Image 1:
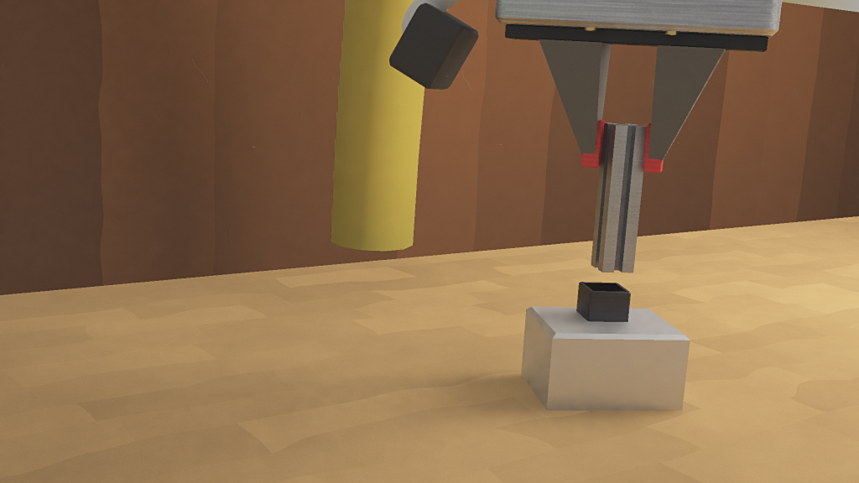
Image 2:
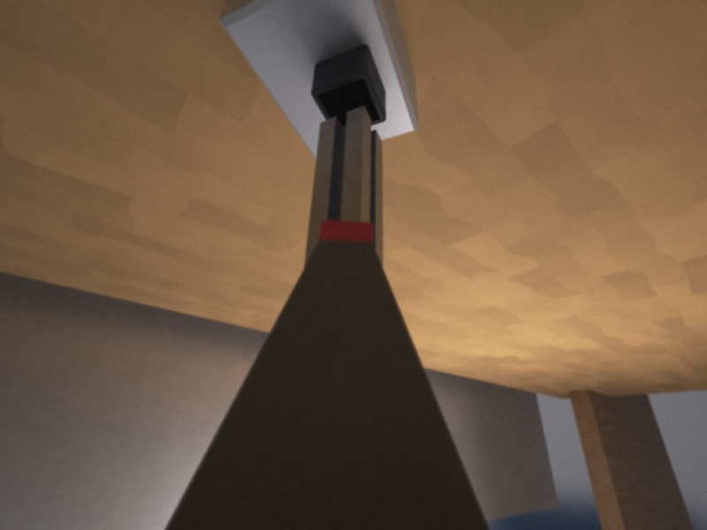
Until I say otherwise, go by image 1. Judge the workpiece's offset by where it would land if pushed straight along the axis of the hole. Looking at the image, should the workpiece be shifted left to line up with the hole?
Yes

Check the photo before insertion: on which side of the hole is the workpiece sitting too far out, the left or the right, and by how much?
The right, 2.5 mm

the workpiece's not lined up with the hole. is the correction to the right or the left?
to the left

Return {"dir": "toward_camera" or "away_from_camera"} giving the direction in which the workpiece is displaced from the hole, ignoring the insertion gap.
{"dir": "away_from_camera"}

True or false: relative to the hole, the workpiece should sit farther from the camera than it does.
False
